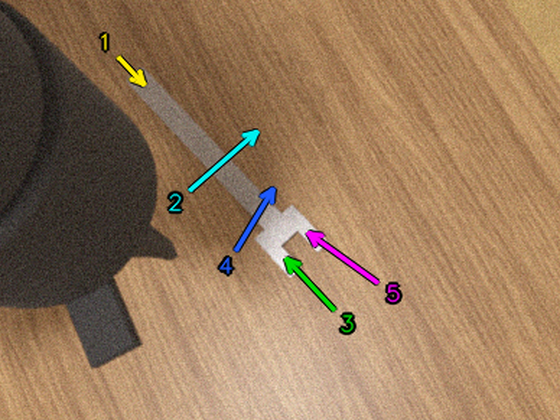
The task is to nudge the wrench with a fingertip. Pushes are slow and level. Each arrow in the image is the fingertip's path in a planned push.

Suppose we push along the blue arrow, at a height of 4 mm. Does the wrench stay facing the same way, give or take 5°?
No.
